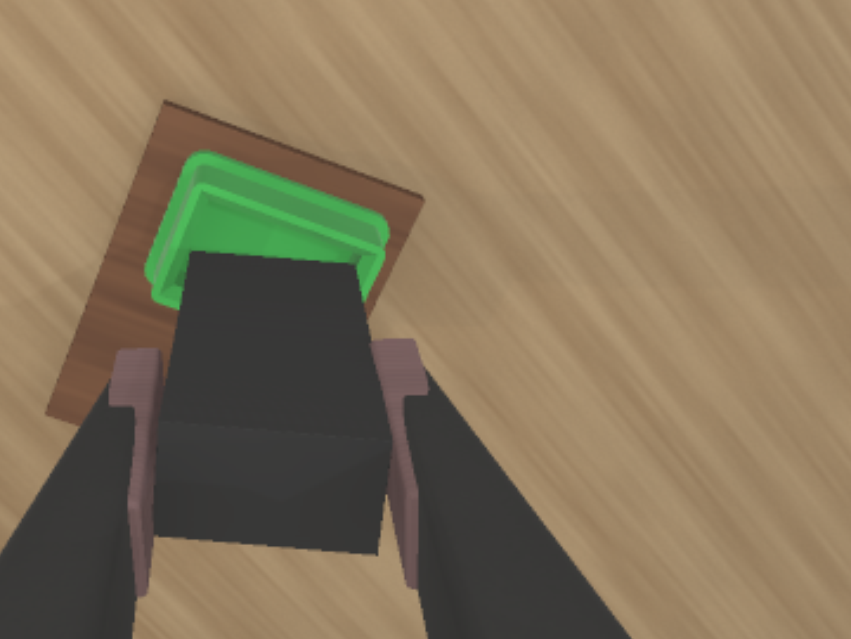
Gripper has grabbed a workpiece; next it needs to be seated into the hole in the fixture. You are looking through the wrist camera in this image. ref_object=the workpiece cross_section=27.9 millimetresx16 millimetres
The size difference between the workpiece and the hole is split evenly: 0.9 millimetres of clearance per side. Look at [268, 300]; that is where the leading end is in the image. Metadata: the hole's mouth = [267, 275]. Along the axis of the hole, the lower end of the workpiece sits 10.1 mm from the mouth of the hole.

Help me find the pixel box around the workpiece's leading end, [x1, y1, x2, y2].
[184, 250, 355, 349]
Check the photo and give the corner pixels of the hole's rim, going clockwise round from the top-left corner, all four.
[207, 204], [363, 260], [324, 342], [172, 289]
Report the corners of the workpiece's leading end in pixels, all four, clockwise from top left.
[190, 250], [355, 263], [345, 349], [184, 336]
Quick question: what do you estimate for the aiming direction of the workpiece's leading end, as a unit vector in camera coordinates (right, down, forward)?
[0.04, -0.27, 0.96]
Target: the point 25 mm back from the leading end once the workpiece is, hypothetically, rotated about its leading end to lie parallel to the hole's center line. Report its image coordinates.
[273, 380]
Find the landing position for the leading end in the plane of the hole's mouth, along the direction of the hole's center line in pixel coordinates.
[267, 274]
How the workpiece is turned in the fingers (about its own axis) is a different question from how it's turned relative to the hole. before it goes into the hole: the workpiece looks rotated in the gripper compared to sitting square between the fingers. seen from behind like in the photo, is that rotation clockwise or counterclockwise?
clockwise
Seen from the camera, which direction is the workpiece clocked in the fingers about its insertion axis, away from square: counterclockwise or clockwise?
clockwise
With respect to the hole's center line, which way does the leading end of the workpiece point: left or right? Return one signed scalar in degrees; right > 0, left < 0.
1
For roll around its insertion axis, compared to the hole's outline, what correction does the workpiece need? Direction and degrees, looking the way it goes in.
Clockwise 17°
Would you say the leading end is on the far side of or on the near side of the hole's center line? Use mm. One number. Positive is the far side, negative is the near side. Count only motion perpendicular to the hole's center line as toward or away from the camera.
-0.2
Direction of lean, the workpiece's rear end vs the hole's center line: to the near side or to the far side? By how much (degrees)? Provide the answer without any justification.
3 deg to the near side
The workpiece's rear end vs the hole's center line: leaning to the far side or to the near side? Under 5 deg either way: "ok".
ok
